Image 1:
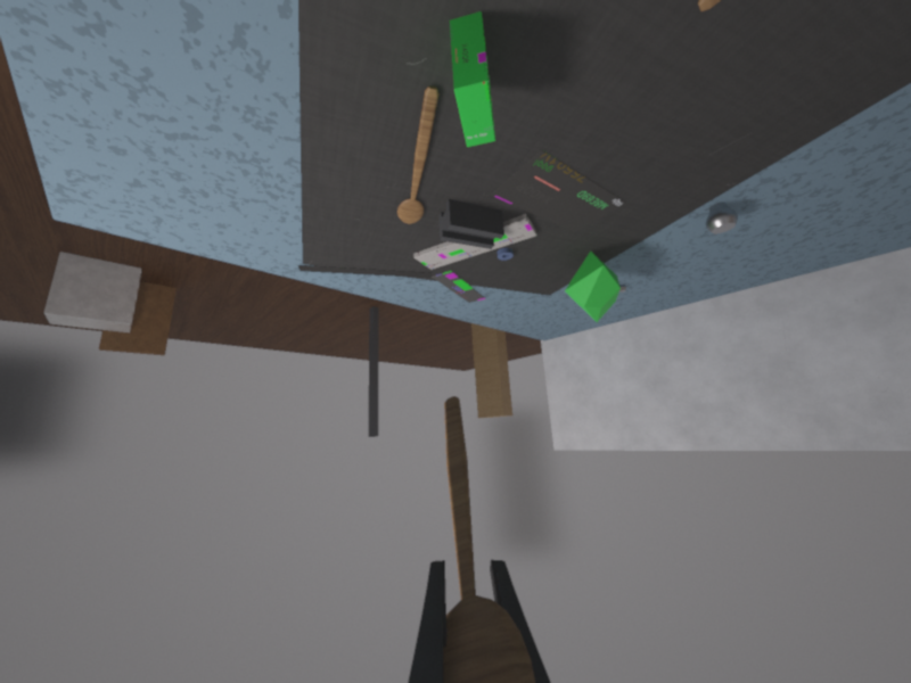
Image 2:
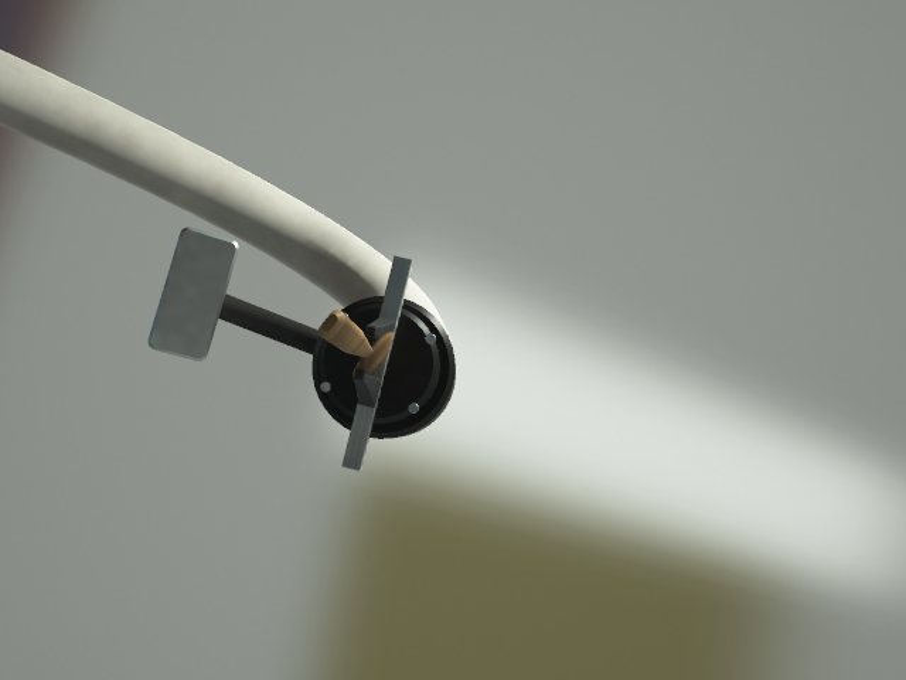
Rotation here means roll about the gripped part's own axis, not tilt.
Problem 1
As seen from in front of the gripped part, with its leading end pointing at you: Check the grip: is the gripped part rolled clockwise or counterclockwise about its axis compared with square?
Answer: clockwise
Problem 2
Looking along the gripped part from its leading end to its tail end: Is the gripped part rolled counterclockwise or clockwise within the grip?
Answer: clockwise
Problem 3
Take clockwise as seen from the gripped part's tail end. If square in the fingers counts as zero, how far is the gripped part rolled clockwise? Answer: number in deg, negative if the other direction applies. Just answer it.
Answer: -26
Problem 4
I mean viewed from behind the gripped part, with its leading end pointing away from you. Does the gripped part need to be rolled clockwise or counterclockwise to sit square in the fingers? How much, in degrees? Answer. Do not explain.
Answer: 26° clockwise
